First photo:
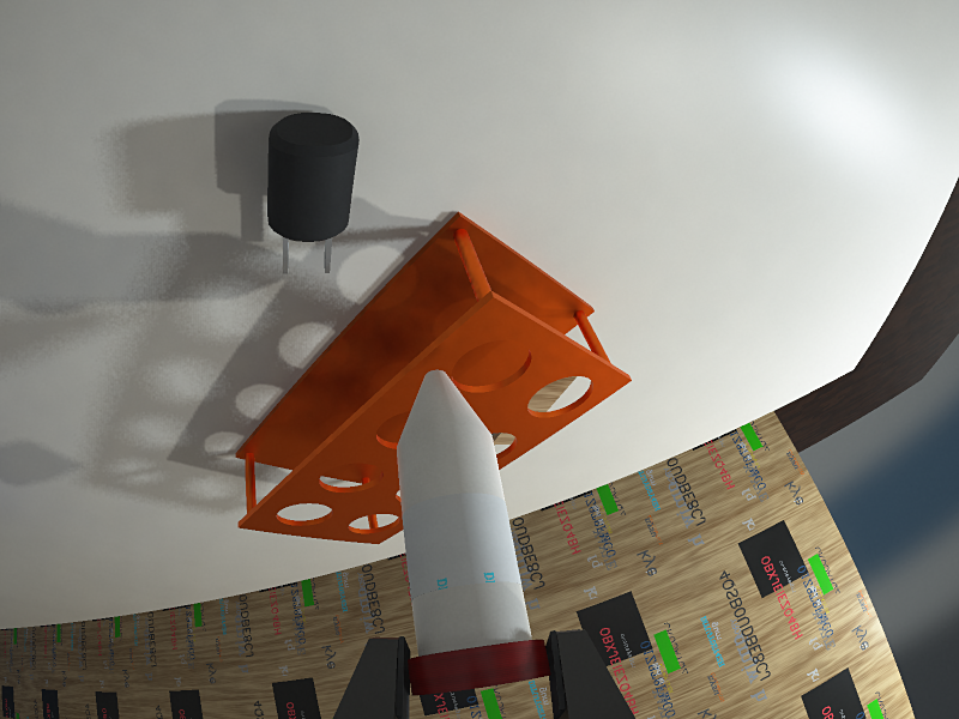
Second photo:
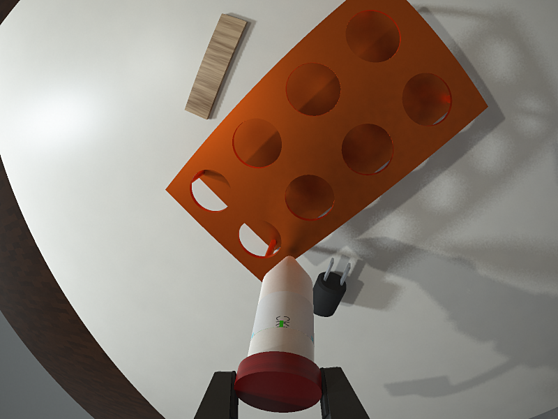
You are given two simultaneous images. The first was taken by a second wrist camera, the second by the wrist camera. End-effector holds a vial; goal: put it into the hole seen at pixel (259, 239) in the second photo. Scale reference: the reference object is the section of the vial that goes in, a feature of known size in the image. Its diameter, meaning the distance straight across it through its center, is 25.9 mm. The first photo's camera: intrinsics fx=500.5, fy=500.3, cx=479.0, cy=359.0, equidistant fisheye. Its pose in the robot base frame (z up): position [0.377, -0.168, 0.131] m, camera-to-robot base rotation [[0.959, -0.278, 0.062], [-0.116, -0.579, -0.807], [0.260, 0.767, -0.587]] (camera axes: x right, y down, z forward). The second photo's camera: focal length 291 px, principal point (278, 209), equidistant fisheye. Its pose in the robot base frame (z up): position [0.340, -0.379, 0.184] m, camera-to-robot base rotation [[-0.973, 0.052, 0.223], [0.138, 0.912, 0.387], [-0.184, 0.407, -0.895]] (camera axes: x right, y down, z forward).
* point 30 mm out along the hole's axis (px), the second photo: (244, 269)
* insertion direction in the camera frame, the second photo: [0.18, -0.41, 0.89]
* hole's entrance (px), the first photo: (492, 367)
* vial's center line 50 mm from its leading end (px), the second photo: (284, 324)
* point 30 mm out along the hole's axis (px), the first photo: (520, 449)
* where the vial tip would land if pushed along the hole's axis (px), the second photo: (290, 255)
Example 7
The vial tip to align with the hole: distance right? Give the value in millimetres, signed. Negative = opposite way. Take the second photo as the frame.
-21
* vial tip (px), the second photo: (289, 260)
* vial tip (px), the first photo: (435, 376)
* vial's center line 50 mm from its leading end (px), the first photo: (458, 541)
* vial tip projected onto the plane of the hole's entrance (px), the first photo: (431, 362)
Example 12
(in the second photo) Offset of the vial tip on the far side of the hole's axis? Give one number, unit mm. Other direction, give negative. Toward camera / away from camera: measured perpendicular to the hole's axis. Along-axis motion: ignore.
3
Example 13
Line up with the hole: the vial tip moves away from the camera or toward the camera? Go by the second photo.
toward
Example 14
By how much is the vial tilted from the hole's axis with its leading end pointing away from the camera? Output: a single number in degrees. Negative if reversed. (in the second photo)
2
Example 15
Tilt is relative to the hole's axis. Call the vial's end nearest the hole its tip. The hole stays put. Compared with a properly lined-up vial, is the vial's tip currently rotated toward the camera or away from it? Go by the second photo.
The tip is rotated 2° away from the camera.
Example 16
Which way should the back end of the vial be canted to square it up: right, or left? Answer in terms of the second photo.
It should be canted left.
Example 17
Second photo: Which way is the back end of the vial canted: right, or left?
It's canted right.
